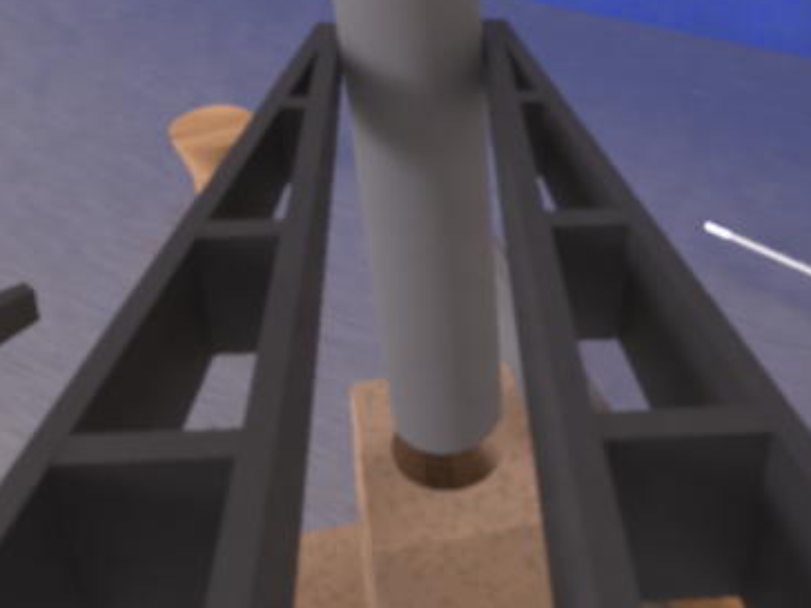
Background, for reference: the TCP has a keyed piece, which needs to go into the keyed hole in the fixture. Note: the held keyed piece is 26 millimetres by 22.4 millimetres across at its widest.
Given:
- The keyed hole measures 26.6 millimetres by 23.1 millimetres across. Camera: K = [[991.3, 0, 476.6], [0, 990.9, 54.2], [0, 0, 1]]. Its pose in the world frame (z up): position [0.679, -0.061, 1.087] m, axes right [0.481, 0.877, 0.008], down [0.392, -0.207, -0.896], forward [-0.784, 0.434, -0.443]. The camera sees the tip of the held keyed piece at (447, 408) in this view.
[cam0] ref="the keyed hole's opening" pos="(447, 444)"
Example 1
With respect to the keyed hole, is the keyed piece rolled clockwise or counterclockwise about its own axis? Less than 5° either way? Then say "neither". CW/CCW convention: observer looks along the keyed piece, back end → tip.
clockwise

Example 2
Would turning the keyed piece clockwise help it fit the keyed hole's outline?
No.

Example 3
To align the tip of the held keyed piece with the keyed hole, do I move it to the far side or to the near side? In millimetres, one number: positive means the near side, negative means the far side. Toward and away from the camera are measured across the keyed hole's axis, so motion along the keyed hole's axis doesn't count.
-0.3

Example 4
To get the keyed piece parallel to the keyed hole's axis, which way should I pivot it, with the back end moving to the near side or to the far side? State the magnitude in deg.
4° to the far side

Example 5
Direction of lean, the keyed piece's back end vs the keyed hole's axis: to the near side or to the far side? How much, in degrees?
4° to the near side

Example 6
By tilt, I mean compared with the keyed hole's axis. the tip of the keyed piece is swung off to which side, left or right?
right

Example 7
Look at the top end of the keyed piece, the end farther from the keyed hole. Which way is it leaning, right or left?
Left

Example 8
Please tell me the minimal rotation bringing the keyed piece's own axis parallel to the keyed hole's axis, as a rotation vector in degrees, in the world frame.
[-5, -2, 0]

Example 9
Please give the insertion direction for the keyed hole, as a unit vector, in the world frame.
[0.00, 0.00, -1.00]
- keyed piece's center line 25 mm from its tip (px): (438, 317)
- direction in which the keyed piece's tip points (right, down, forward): [0.05, 0.86, 0.50]
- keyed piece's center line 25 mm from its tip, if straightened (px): (446, 310)
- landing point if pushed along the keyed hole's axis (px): (447, 445)
